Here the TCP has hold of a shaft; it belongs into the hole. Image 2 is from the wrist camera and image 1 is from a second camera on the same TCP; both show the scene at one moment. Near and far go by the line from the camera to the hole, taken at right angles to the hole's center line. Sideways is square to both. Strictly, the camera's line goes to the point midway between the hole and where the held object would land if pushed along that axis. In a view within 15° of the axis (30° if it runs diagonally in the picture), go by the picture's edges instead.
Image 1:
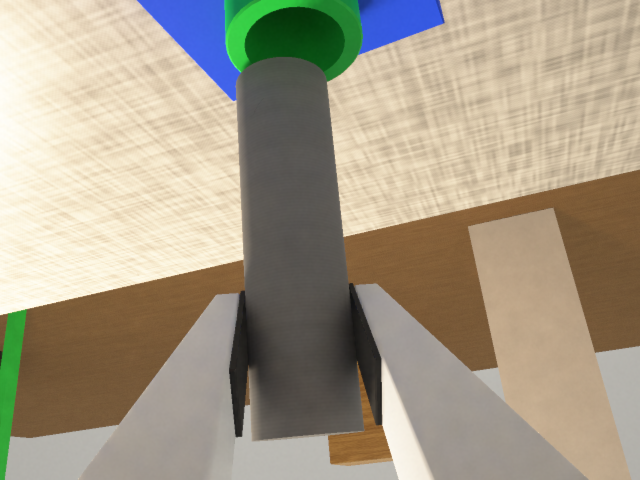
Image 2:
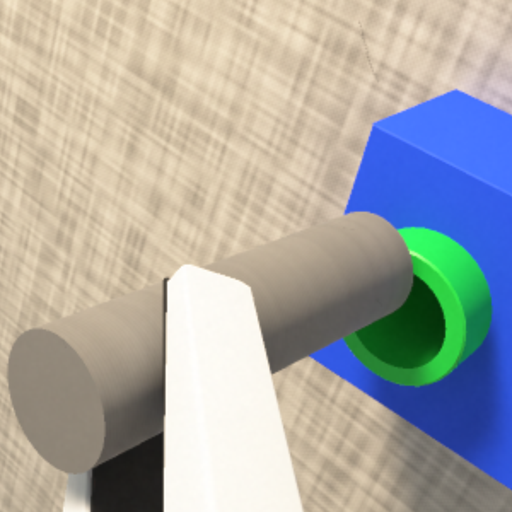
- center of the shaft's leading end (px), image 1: [281, 85]
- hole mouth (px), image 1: [295, 46]
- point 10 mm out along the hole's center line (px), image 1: [298, 87]
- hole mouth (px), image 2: [395, 317]
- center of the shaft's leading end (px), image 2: [366, 264]
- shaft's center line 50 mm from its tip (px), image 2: [165, 352]
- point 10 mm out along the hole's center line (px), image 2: [366, 338]
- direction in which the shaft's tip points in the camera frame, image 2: [0.66, -0.20, 0.73]
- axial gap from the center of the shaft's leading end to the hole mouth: 1.0 mm
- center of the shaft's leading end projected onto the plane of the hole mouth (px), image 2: [369, 262]
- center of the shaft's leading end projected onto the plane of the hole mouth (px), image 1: [281, 82]
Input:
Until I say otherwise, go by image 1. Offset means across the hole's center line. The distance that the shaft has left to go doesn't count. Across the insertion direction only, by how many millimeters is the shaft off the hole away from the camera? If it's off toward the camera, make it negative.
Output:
+10.2 mm
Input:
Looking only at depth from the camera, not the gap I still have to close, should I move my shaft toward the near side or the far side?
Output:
Toward the near side.
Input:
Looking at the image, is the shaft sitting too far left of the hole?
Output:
Yes
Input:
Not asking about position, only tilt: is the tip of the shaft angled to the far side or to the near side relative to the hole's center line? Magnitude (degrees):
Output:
near side, 5°
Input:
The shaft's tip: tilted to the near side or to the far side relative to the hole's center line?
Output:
near side
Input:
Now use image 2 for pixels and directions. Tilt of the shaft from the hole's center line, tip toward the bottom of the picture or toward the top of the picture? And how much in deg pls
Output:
down, 5°
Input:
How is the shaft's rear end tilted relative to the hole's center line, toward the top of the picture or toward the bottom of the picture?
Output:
up
